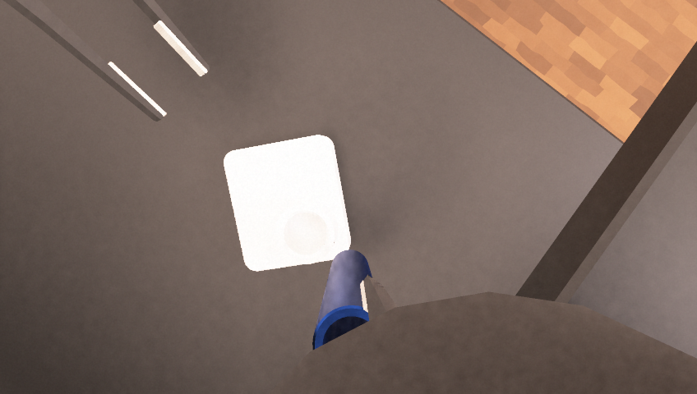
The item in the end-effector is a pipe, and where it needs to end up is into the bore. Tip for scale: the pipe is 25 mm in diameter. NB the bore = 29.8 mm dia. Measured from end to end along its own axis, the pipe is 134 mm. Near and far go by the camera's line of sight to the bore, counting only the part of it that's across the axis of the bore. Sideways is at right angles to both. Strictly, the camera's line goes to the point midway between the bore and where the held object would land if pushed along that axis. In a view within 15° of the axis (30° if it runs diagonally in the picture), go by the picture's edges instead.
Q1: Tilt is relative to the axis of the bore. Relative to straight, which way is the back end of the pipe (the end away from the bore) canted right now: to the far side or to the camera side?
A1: Camera side
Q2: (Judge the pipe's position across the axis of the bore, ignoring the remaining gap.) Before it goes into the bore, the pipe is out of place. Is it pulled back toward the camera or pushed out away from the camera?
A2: Pushed out
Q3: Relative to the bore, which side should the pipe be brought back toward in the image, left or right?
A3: Left
